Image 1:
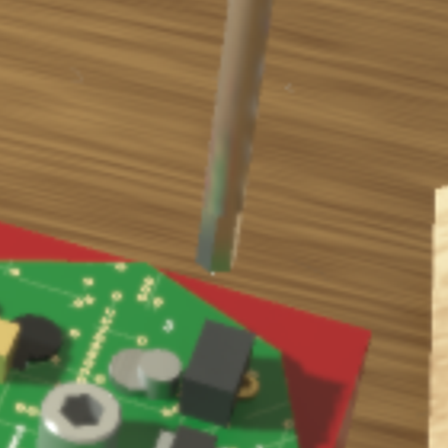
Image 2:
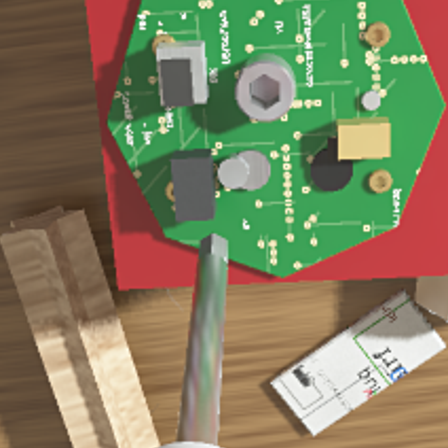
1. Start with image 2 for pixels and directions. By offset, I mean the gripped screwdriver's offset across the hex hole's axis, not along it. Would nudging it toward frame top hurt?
No
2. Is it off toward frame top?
No
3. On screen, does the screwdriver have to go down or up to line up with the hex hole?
Up
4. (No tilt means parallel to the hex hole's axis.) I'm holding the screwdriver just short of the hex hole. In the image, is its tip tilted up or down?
Up
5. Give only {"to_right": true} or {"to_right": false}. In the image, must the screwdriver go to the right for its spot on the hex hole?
{"to_right": true}
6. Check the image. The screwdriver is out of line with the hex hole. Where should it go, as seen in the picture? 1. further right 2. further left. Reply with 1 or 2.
1
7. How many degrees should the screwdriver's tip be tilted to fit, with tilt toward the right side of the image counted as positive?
2°
